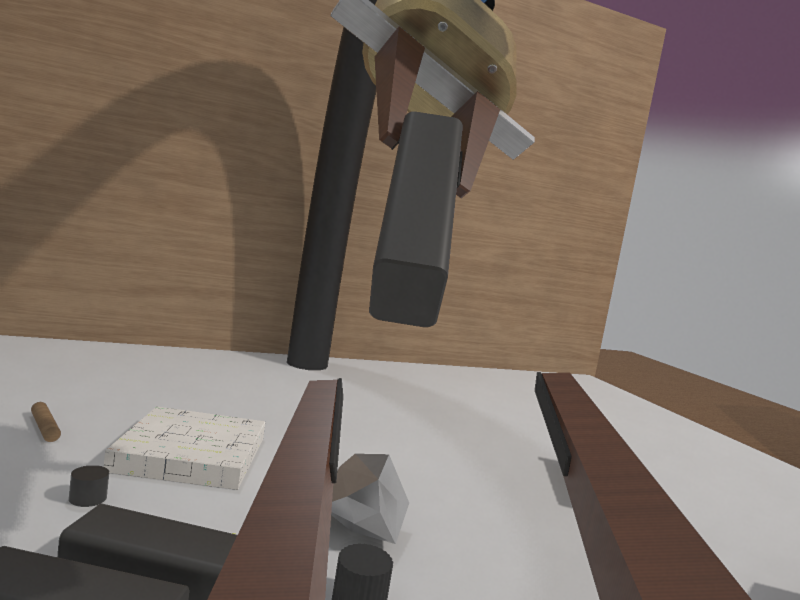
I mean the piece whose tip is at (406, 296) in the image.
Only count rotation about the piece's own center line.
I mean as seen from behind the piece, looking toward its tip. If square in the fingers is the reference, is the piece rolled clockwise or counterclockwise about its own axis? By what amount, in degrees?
Clockwise, 32°
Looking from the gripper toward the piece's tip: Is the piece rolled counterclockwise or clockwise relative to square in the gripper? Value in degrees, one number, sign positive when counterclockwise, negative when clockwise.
-32
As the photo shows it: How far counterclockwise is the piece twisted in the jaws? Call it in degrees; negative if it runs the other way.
32
